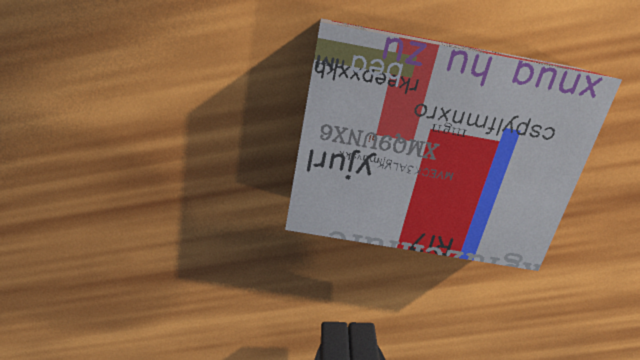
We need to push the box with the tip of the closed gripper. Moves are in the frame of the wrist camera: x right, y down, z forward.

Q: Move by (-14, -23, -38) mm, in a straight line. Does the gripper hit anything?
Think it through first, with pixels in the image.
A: Path of the gripper's tip: (347, 332) to (297, 289)
Height above the table: 16 mm to 42 mm
Nothing is in the way.
Answer: No
